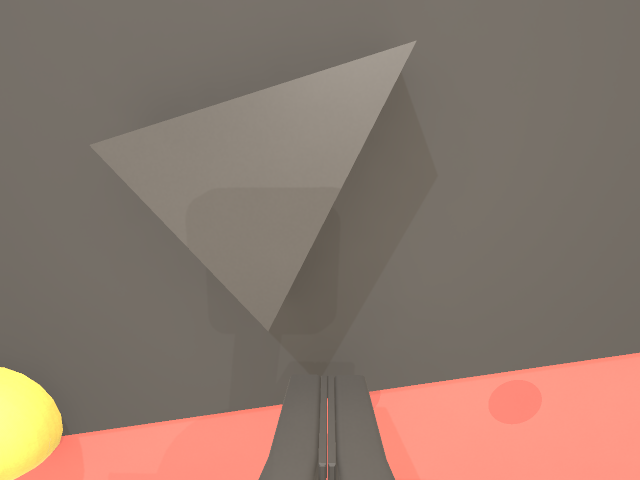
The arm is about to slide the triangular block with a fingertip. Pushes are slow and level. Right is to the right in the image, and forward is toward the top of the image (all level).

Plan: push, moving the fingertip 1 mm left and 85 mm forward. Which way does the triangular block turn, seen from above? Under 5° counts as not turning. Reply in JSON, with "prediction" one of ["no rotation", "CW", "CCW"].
{"prediction": "CCW"}
